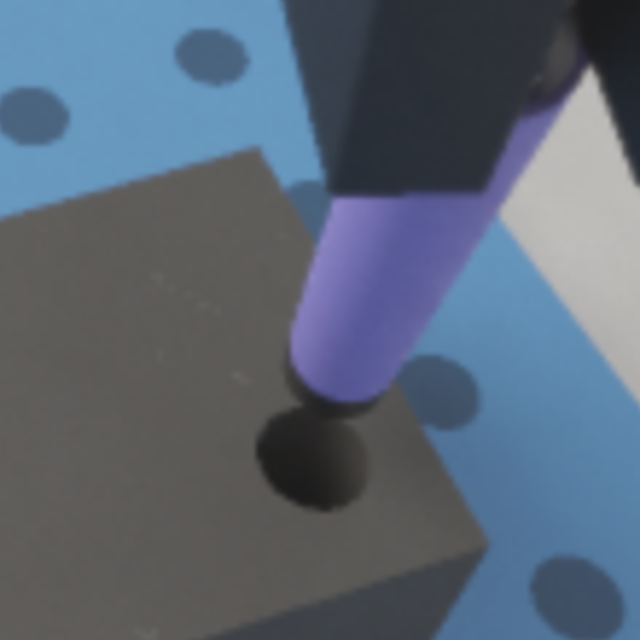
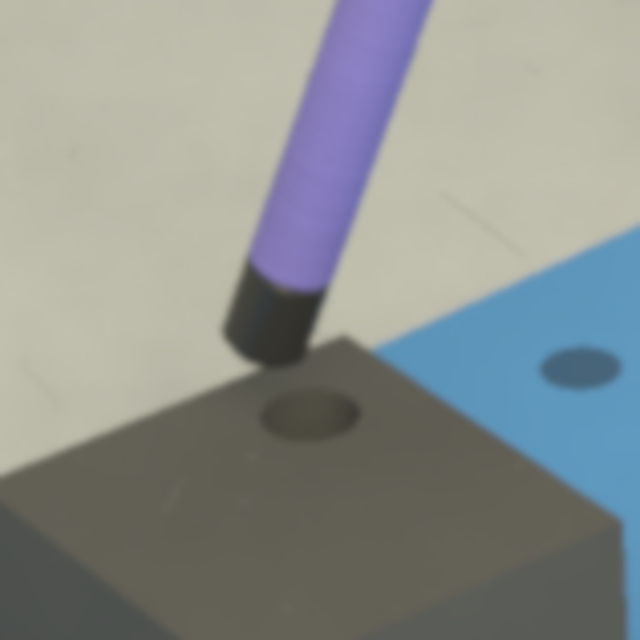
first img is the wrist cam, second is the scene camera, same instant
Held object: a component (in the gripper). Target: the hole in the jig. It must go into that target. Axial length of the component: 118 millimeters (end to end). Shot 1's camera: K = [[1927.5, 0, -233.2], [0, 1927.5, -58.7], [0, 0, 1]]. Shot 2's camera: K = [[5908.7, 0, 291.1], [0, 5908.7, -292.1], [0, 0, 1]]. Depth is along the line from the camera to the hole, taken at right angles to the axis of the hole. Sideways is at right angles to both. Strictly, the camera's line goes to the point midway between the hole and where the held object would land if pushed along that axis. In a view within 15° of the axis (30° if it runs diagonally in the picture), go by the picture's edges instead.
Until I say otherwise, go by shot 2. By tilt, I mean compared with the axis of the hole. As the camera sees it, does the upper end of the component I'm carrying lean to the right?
Yes
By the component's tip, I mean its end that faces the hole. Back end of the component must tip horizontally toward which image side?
Left
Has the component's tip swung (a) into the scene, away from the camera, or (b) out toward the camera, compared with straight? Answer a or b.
a
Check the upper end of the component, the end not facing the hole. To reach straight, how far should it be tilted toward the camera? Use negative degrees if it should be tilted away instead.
-4°
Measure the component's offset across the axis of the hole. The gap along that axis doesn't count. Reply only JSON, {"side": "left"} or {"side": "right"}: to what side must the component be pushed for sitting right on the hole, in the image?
{"side": "right"}
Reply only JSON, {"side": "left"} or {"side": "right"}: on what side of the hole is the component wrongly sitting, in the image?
{"side": "left"}
